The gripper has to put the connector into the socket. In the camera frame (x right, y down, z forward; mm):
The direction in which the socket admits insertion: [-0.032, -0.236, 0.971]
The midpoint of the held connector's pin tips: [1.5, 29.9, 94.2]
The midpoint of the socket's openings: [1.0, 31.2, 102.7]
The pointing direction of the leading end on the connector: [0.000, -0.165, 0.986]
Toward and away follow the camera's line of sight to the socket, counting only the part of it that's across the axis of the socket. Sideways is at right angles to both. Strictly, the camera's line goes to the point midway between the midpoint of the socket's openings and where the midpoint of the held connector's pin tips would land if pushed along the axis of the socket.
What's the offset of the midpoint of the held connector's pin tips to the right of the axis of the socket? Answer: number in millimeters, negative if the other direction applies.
0.5

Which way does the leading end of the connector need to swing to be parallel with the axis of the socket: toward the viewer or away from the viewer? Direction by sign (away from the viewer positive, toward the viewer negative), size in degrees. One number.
-4

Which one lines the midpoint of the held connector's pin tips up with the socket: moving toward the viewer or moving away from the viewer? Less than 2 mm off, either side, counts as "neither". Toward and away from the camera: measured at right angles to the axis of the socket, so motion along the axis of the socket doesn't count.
away

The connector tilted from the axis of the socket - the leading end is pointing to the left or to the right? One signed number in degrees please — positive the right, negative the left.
1
